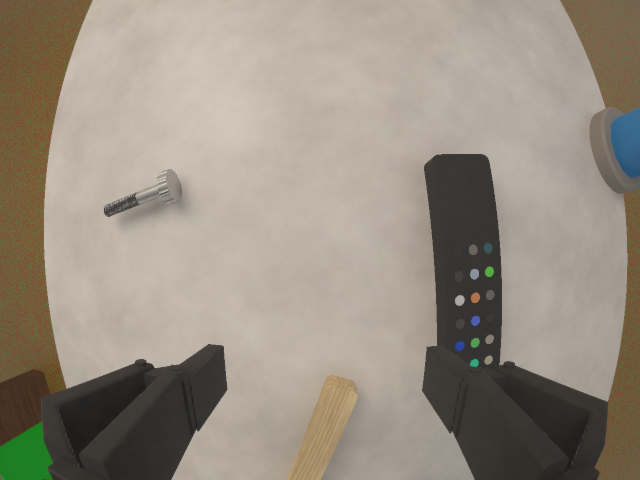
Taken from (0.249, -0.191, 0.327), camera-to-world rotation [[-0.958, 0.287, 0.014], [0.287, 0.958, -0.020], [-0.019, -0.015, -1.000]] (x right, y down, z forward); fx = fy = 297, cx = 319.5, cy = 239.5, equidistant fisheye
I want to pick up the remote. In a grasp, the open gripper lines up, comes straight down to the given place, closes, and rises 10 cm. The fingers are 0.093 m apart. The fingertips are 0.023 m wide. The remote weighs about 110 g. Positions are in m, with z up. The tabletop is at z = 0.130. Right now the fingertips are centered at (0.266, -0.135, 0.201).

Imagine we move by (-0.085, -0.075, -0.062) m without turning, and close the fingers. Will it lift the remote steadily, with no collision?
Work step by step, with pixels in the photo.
Open fingertips: (345, 184) and (476, 189)
Their height above the table: 0.009 m
Way in: a finger hits the remote at (483, 204).
Answer: No

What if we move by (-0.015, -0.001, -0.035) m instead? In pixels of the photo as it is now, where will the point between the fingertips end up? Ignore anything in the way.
(350, 339)

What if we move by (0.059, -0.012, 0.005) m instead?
(197, 380)
